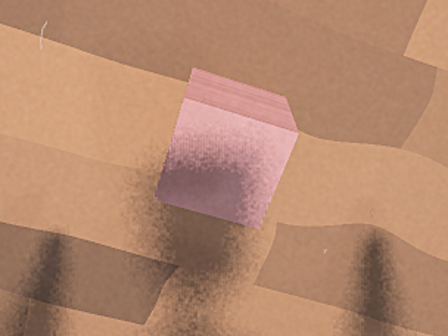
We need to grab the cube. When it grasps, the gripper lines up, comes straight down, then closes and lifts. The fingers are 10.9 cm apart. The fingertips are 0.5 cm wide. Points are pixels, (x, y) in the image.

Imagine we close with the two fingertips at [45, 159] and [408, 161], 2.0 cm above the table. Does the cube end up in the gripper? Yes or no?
Yes
